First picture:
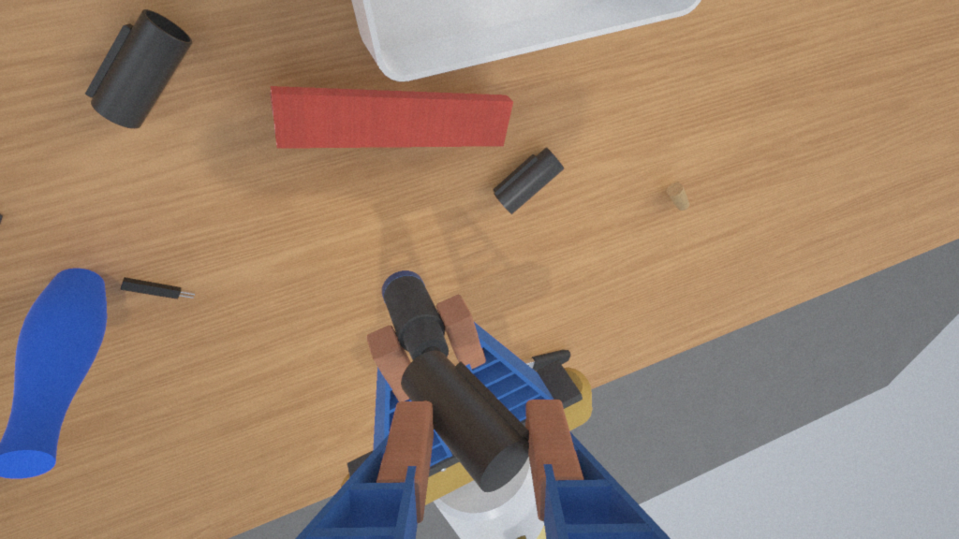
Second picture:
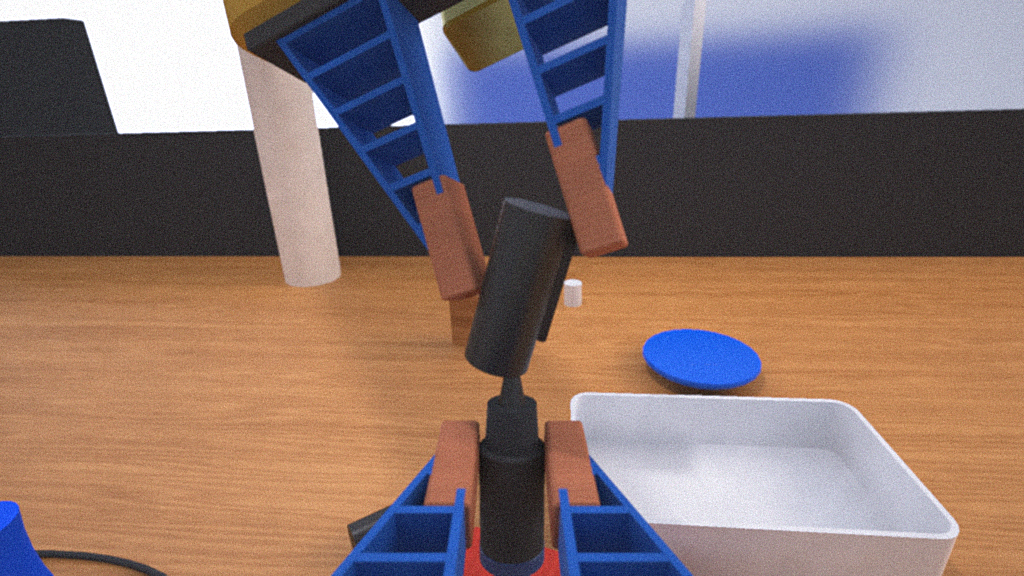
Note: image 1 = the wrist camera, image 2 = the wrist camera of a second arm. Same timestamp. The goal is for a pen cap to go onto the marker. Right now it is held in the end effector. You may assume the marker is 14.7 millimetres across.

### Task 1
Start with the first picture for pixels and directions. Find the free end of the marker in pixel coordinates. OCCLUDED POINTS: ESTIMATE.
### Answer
(437, 368)

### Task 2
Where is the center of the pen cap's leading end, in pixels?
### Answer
(424, 372)

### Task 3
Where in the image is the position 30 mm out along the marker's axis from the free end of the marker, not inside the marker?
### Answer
(465, 435)

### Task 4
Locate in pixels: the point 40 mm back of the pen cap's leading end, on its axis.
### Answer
(500, 459)

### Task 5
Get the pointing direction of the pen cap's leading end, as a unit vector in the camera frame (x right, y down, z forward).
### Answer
[-0.60, -0.46, 0.66]

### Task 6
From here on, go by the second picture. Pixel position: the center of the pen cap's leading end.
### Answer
(495, 361)

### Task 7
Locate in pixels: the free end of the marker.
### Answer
(511, 375)

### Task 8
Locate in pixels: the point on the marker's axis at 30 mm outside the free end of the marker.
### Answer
(511, 261)

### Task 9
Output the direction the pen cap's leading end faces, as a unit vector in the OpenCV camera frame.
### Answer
[-0.26, 0.92, 0.30]

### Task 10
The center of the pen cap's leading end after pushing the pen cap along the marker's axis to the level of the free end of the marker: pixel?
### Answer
(495, 370)

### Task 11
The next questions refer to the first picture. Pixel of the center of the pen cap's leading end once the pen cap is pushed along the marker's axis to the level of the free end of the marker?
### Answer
(422, 367)

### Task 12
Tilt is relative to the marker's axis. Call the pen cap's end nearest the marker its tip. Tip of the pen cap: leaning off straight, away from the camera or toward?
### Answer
Toward

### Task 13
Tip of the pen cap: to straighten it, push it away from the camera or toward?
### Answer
Away

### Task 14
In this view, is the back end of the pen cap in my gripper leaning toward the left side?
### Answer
No

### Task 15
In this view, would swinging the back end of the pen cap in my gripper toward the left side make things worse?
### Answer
No

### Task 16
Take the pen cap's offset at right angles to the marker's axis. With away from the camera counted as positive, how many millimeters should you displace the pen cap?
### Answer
3.3 mm

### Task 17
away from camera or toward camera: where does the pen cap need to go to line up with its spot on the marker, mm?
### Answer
away from camera, 3.3 mm
